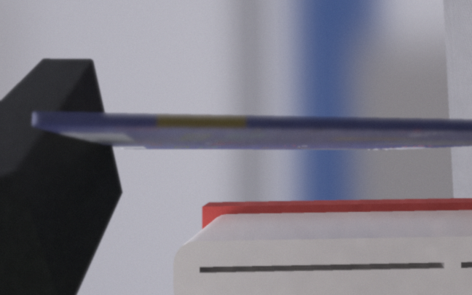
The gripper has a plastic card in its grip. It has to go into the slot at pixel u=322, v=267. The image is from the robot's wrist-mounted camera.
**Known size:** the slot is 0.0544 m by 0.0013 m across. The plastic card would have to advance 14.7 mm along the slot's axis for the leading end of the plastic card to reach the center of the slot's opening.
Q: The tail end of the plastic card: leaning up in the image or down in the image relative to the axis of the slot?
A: Up

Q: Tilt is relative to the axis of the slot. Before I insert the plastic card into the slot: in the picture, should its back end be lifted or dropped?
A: Dropped

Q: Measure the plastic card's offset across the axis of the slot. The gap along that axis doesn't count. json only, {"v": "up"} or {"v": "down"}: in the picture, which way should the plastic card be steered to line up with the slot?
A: {"v": "down"}

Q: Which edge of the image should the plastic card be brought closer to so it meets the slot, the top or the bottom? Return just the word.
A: bottom

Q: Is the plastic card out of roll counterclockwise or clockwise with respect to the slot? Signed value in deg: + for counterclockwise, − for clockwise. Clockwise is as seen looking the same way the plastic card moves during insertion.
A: -1.2

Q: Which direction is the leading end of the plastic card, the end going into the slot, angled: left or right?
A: left

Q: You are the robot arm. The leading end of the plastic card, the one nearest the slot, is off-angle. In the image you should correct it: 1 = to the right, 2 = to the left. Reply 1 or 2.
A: 1

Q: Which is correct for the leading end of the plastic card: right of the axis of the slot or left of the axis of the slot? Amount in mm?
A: 11.8 mm left

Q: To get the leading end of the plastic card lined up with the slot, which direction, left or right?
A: Right
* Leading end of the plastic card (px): [263, 147]
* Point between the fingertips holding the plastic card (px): [324, 131]
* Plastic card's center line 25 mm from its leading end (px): [285, 144]
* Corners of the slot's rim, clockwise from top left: [204, 266], [439, 262], [439, 268], [204, 272]
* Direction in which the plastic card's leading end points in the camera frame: [-0.27, 0.12, 0.95]
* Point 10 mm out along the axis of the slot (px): [321, 278]
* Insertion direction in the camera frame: [-0.03, 0.06, 1.00]
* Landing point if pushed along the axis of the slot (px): [270, 144]
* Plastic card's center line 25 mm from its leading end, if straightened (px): [246, 153]
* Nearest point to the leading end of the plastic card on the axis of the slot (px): [321, 284]
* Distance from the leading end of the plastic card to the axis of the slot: 29.6 mm
